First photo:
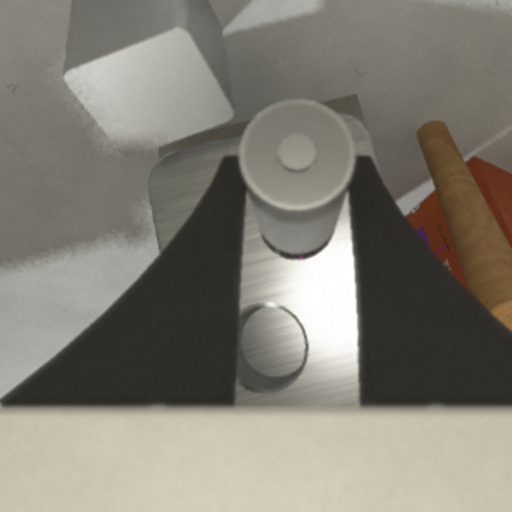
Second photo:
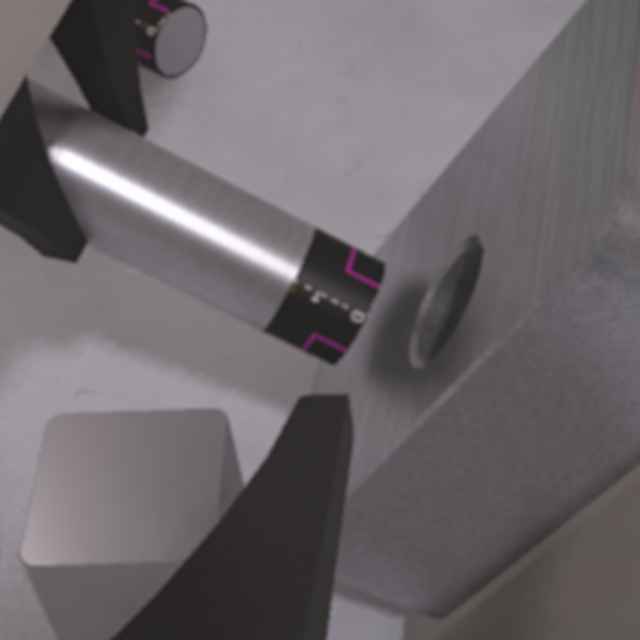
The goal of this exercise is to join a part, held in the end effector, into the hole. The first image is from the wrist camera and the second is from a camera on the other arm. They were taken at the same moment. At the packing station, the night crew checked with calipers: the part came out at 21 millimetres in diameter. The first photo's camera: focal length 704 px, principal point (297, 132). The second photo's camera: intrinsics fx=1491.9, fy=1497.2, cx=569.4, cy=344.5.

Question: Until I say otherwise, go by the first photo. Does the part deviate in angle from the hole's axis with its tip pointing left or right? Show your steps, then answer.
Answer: Tip at (297, 222)
50 mm back along its center line: (297, 179)
If it were straight, that would be at (280, 197)
The difference has a component of 16.4 px right
At about 4.85 px/mm, that's 16.4 / 4.85 = 3.4 mm
Its tail end leans asin(3.4 / 50) = 4° that way, so its tip points left
Answer: left
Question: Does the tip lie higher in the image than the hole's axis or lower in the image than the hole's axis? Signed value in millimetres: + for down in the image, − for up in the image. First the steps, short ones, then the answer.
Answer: Tip at (297, 222), hole at (264, 347)
Gap along the axis ≈ 3.4 mm
Pushed straight in, it lands at (298, 223)
Its miss has a component of 123.9 px up in the image
Scale that way ≈ 3.74 px/mm
Offset = 123.9 / 3.74 = 33.1 mm
Answer: -33.1
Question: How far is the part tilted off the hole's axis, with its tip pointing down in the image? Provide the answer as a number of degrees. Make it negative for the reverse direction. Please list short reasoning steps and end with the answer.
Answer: Tip at (297, 222)
50 mm back along its center line: (297, 179)
If it were straight, that would be at (280, 197)
The difference has a component of 17.9 px up in the image
At about 4.83 px/mm, that's 17.9 / 4.83 = 3.7 mm
Its tail end leans asin(3.7 / 50) = 4° that way, so its tip points down in the image
Answer: 4
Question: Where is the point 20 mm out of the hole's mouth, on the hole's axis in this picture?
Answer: (255, 353)
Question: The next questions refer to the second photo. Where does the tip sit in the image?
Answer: (359, 314)
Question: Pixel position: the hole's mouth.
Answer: (445, 301)
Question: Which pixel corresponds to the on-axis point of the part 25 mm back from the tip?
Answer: (233, 251)
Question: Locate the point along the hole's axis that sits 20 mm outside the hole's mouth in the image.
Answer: (335, 247)
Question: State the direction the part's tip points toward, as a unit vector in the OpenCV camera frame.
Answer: [0.85, 0.44, 0.28]
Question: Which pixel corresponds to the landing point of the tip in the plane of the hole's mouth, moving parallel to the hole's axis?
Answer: (376, 322)
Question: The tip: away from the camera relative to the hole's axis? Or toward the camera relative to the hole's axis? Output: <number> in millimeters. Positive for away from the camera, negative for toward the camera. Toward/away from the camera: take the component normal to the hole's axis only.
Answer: 33.3
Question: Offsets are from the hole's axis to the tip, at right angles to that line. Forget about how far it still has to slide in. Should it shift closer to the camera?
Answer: Yes
